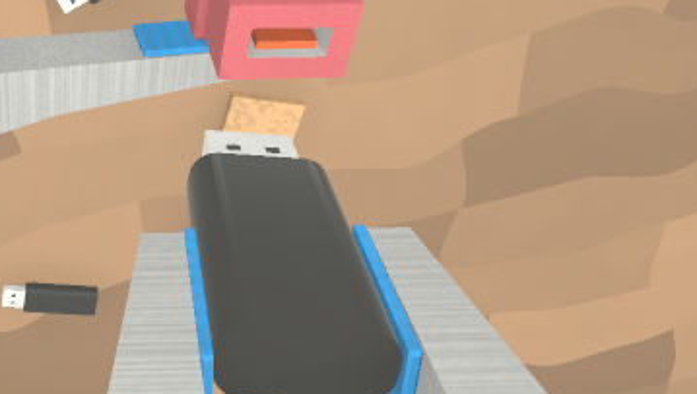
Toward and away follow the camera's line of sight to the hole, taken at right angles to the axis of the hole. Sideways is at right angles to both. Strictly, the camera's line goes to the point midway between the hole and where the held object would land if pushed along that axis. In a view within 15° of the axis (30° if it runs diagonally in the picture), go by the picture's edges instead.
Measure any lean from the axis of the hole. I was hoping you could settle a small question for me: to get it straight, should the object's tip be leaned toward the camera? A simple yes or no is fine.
Yes

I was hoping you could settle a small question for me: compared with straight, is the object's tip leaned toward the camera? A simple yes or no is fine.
No

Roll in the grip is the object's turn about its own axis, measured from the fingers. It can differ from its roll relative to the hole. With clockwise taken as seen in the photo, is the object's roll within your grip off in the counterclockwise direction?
No

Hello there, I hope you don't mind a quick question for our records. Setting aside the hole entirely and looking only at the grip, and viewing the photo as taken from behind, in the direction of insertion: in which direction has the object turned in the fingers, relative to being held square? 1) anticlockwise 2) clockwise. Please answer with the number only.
2

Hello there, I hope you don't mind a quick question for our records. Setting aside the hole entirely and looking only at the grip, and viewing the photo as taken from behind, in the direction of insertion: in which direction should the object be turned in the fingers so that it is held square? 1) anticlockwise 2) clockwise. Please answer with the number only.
1

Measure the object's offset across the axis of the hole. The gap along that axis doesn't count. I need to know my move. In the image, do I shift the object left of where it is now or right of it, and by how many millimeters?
Right of it, 11.0 mm

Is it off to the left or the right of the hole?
left

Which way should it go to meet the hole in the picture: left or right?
Right
